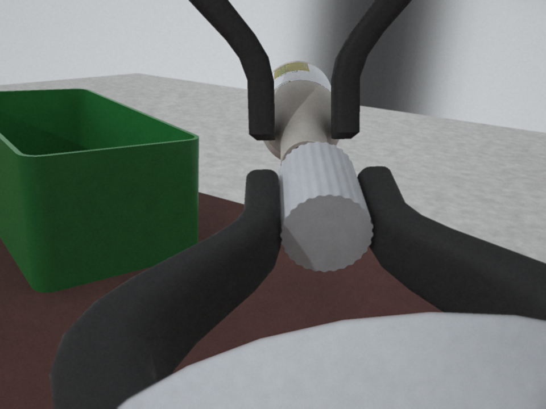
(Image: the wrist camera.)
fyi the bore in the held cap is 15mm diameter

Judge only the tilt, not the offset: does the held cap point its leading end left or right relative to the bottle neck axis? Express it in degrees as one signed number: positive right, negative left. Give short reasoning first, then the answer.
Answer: Leading end at [316, 176]
20 mm back along its center line: [323, 217]
If it were straight, that would be at [322, 210]
The difference has a component of 0.5 px right
At about 4.55 px/mm, that's 0.5 / 4.55 = 0.1 mm
Its rear end leans asin(0.1 / 20) = 0° that way
So: 0

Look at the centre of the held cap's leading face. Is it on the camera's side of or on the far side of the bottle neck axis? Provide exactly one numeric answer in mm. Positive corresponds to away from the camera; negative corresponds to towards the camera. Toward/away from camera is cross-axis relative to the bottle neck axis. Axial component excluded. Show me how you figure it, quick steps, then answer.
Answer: Leading end at [316, 176], bottle neck at [306, 165]
Gap along the axis ≈ 11.8 mm
Pushed straight on, it lands at [313, 160]
Its miss has a component of 3.1 px towards the camera
Scale that way ≈ 3.39 px/mm
Offset = 3.1 / 3.39 = 0.9 mm
So: -0.9

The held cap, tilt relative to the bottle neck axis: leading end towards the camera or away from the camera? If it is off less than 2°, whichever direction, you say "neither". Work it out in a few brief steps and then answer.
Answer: If it were straight, the held cap would be seen about 22° from end-on
It's seen about 28° from end-on
Its rear end leans 28 - 22 = 6° away from the camera, so its leading end points towards the camera
So: Towards

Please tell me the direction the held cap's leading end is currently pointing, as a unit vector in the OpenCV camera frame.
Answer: [-0.01, -0.50, 0.86]

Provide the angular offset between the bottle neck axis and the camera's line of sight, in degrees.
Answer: 21°
